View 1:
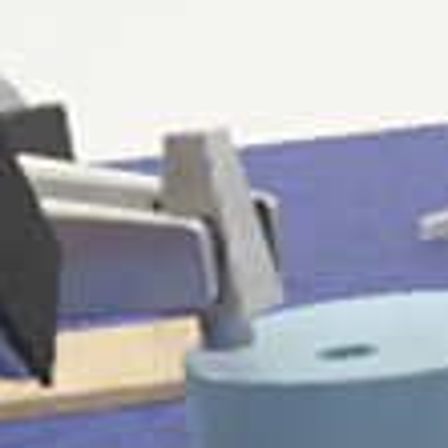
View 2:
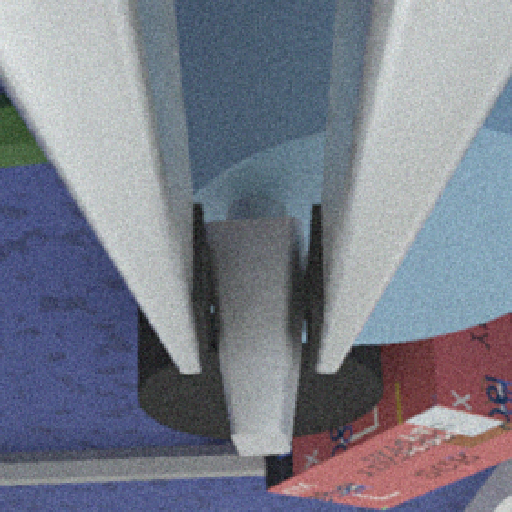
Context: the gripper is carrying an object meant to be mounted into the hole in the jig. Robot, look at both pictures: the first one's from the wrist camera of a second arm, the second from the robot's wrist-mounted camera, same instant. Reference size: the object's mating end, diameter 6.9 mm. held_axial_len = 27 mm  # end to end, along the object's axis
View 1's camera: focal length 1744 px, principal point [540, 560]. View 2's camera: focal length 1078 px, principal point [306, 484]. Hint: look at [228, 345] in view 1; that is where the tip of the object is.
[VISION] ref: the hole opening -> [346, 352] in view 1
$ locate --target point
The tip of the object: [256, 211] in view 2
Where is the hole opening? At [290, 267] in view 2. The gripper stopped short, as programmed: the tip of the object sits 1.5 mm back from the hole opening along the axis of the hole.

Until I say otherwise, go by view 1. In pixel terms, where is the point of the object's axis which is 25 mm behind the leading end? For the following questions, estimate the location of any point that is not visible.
[198, 150]
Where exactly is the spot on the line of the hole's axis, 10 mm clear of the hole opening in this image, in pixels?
[336, 274]
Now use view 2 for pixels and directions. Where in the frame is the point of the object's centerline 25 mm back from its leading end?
[261, 422]
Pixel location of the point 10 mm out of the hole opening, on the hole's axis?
[293, 339]
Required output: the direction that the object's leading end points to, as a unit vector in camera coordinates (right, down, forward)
[-0.03, -0.96, 0.29]
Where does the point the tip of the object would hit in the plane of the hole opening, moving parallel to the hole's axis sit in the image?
[256, 200]
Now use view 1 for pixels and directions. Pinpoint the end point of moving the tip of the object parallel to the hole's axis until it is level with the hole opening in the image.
[230, 356]
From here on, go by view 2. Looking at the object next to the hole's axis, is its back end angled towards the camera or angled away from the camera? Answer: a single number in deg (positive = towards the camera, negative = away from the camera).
-1
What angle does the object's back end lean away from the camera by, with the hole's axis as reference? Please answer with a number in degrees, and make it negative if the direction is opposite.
+1
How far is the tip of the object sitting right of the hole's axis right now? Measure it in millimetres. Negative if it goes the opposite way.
-3.7
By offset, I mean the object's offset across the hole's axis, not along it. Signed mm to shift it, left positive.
-3.7 mm
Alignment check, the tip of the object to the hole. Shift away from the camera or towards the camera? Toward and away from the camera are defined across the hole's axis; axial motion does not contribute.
away
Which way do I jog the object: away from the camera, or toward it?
away
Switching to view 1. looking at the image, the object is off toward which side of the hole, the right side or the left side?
the left side
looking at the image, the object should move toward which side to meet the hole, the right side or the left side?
the right side
